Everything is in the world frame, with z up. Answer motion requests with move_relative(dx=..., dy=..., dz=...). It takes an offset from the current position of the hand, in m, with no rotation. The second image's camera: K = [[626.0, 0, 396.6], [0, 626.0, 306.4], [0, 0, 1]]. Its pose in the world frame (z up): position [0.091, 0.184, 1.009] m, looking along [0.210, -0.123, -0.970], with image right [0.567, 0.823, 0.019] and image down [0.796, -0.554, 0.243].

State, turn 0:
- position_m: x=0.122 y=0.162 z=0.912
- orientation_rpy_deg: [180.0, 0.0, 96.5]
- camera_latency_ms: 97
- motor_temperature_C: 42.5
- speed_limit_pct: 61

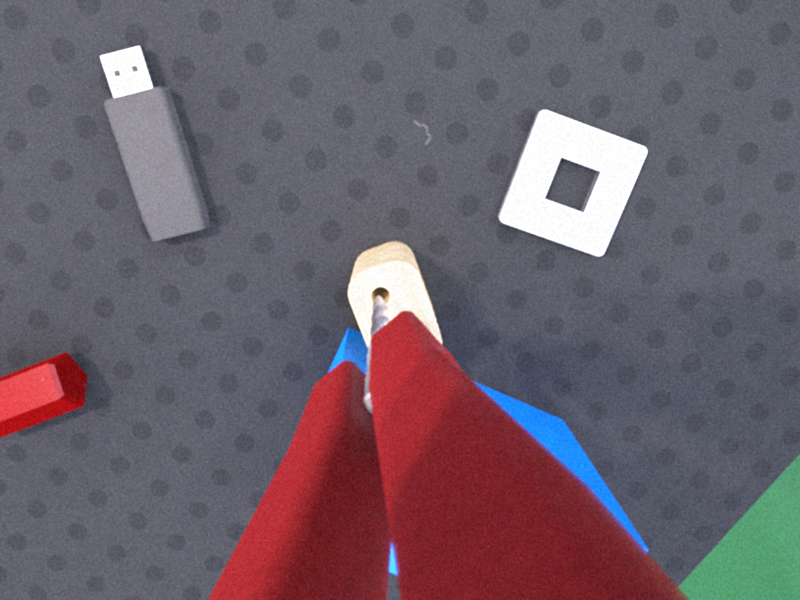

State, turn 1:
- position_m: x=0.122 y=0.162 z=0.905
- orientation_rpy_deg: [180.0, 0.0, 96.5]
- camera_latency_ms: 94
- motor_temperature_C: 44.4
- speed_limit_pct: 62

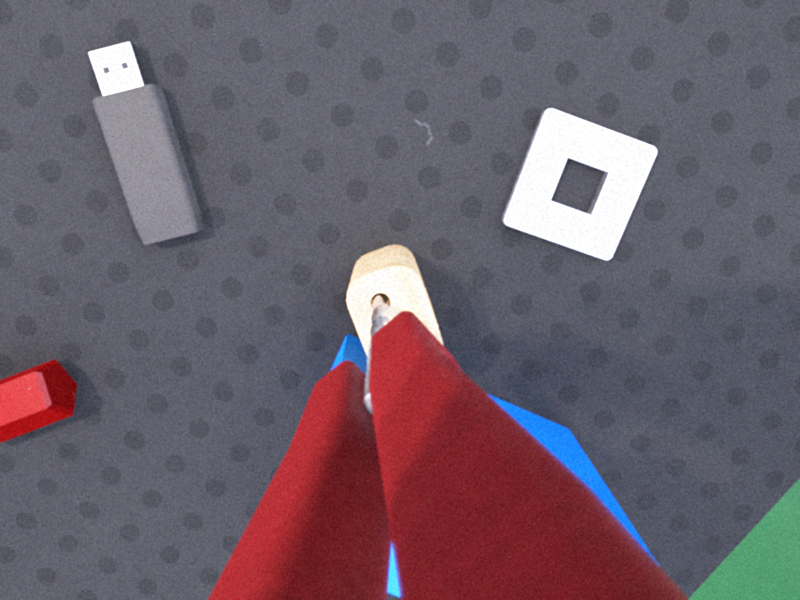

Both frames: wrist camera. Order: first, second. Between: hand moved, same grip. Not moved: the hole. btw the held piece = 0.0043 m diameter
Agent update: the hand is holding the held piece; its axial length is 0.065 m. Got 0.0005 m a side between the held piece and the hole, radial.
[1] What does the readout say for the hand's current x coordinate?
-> 0.122
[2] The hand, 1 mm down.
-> move_relative(dx=0.000, dy=0.000, dz=-0.001)
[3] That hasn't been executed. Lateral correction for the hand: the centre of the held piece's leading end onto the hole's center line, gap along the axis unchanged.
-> move_relative(dx=0.000, dy=0.000, dz=0.000)
